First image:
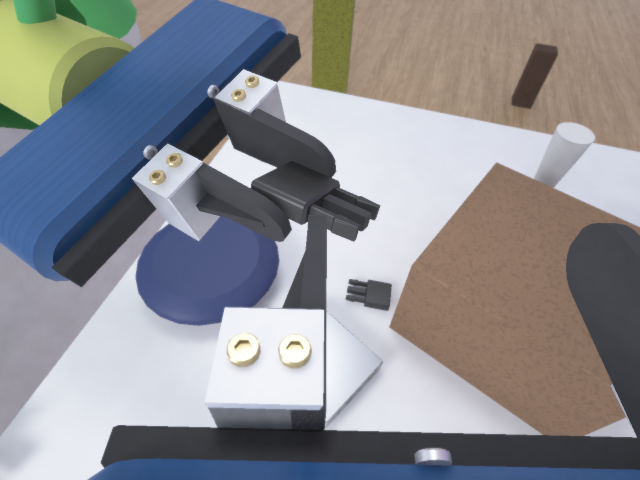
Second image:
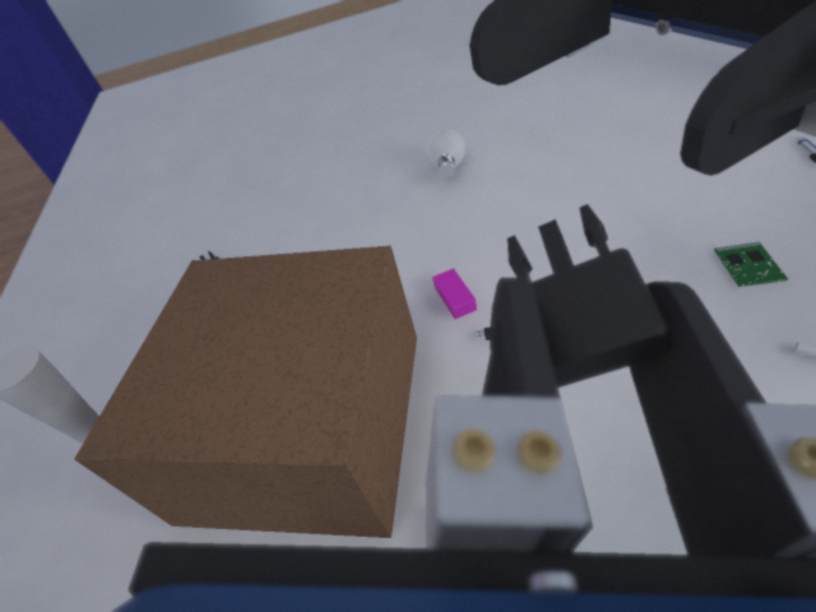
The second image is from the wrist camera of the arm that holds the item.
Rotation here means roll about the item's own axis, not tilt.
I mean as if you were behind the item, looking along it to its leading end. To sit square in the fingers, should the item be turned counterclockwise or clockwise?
clockwise
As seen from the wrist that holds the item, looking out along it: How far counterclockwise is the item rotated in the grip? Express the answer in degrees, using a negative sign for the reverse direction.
30.7
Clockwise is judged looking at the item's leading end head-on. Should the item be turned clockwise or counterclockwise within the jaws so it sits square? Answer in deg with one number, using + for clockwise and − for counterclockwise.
-30.7
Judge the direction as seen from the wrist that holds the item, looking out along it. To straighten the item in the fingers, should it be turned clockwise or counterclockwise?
clockwise
